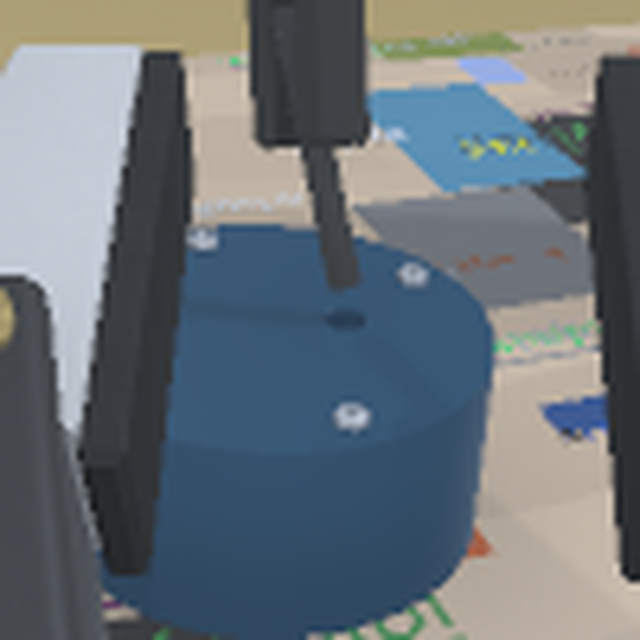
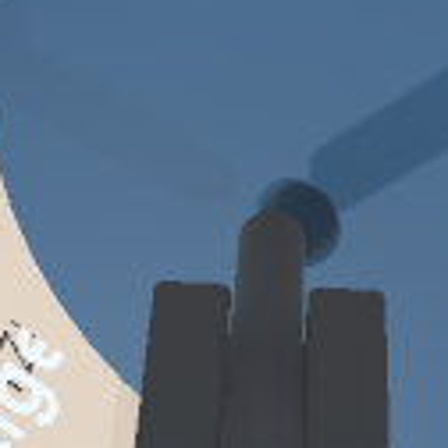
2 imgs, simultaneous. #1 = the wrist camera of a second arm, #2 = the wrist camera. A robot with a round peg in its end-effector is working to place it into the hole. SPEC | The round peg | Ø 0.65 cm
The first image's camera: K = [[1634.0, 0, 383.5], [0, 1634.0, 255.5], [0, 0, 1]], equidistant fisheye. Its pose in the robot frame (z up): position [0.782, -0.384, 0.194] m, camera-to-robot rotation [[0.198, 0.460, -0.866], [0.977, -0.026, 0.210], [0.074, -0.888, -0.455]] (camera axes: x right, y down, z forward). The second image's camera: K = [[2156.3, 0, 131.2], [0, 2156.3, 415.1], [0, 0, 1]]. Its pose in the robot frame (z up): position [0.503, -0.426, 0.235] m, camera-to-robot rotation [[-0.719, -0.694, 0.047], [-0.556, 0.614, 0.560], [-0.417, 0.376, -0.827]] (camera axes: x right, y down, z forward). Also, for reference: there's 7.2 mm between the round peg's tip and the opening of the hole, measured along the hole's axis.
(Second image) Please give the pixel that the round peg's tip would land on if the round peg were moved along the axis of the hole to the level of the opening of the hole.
[297, 219]
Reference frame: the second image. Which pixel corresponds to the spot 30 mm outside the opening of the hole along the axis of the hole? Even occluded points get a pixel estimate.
[177, 324]
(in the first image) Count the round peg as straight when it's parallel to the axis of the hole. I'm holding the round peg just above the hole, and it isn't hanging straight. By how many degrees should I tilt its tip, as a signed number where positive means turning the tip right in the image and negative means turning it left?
-15°
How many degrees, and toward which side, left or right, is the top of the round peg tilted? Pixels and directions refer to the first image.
15 degrees, left
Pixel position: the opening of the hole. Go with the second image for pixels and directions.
[296, 223]
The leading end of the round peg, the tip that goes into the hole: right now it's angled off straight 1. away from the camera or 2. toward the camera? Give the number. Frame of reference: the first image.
2
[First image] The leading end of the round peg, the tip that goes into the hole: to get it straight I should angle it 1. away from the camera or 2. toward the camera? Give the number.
1
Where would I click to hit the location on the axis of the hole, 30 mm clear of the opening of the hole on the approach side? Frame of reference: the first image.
[355, 175]
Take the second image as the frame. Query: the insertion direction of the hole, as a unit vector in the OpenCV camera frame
[0.42, -0.38, 0.83]
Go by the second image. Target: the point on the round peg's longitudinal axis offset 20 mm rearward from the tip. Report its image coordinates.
[268, 318]
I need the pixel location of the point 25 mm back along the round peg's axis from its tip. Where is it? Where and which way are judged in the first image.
[319, 157]
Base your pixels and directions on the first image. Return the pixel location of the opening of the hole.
[344, 317]
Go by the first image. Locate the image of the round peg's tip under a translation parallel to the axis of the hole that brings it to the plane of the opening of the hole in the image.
[342, 318]
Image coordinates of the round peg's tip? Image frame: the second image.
[271, 241]
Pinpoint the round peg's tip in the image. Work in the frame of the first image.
[345, 285]
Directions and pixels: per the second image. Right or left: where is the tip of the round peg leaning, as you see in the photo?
left
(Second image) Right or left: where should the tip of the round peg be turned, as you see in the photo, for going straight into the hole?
right
